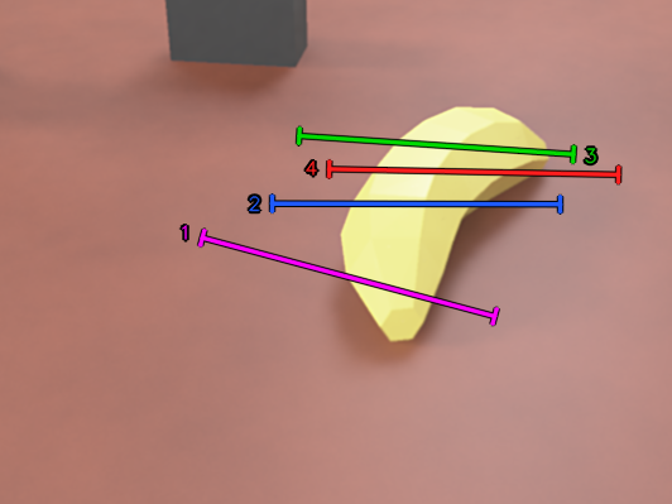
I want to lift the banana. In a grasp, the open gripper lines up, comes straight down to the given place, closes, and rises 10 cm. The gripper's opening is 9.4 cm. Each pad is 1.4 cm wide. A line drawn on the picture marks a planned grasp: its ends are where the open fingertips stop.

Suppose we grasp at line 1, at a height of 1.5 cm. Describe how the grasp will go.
It slips out of the fingers as they lift.
